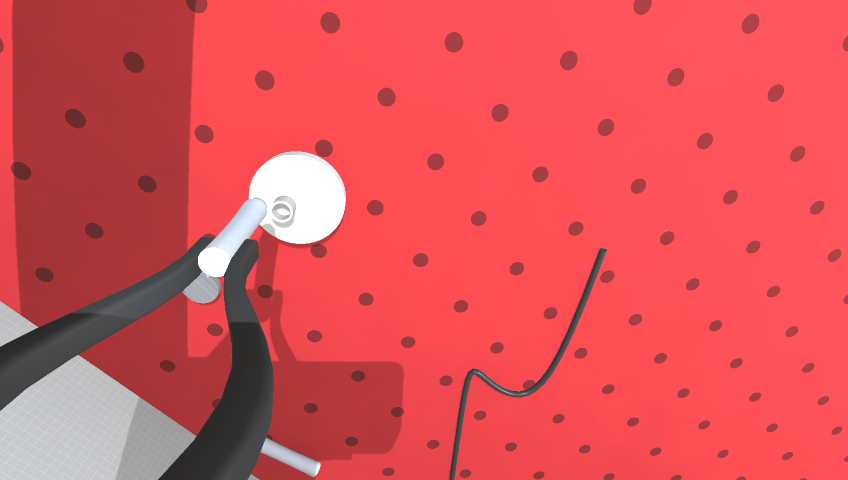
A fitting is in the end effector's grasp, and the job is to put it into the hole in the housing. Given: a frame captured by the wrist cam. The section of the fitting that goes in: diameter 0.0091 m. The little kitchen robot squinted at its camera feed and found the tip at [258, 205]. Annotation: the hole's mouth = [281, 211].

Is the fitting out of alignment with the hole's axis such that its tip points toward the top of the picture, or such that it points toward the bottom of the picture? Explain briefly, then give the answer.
Tip at [258, 205]
50 mm back along its center line: [229, 243]
If it were straight, that would be at [224, 247]
The difference has a component of 3.7 px toward the top of the picture
At about 2.39 px/mm, that's 3.7 / 2.39 = 1.5 mm
Its tail end leans asin(1.5 / 50) = 2° that way, so its tip points toward the bottom of the picture
Final answer: down

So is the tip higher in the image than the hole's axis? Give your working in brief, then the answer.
Tip at [258, 205], hole at [281, 211]
Gap along the axis ≈ 26.1 mm
Pushed straight in, it lands at [270, 189]
Its miss has a component of 22.7 px toward the top of the picture
Scale that way ≈ 1.74 px/mm
Offset = 22.7 / 1.74 = 13.0 mm
Final answer: yes

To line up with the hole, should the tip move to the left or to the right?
right

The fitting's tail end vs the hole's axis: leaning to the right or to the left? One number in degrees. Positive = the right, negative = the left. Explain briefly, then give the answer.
Tip at [258, 205]
50 mm back along its center line: [229, 243]
If it were straight, that would be at [224, 247]
The difference has a component of 5.4 px to the right
At about 2.66 px/mm, that's 5.4 / 2.66 = 2.0 mm
Its tail end leans asin(2.0 / 50) = 2° that way, so its tip points to the left
Final answer: 2

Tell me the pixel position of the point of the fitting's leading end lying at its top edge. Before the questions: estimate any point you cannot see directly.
[257, 198]

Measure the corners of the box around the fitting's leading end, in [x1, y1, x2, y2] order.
[251, 198, 265, 211]

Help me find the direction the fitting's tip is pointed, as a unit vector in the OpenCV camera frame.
[-0.12, -0.37, 0.92]

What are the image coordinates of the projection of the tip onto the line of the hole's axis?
[270, 229]
